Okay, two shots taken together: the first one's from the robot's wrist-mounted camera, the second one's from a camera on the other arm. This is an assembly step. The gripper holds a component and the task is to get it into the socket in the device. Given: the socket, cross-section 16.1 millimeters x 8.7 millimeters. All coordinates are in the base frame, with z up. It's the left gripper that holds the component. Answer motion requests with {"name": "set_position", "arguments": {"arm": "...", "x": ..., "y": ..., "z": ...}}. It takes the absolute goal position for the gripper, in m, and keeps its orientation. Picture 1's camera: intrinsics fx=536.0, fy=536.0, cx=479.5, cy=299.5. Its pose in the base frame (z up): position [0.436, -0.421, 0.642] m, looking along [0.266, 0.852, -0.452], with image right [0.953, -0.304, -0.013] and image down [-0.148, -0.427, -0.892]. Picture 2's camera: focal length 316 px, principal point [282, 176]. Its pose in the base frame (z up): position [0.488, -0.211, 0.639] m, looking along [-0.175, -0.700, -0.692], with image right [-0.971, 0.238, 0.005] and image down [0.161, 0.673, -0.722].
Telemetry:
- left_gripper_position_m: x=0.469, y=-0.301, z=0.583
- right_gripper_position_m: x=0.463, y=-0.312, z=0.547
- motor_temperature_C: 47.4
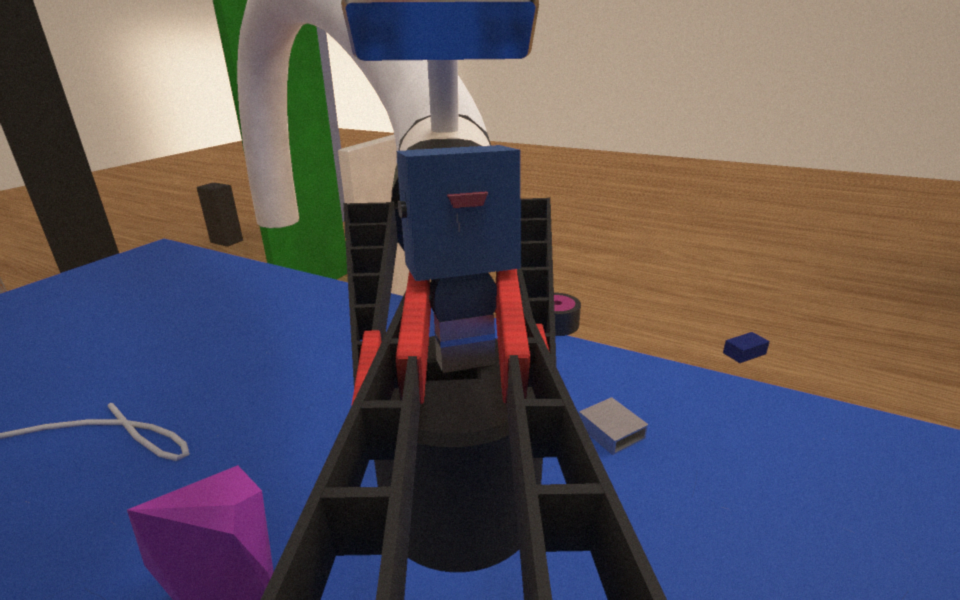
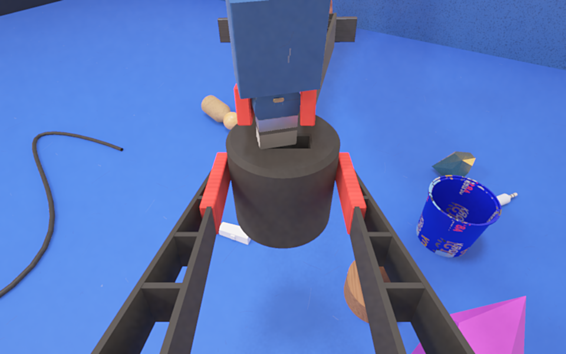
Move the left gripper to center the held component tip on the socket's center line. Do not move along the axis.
{"name": "set_position", "arguments": {"arm": "left", "x": 0.464, "y": -0.301, "z": 0.583}}
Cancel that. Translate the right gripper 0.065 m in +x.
{"name": "set_position", "arguments": {"arm": "right", "x": 0.528, "y": -0.312, "z": 0.547}}
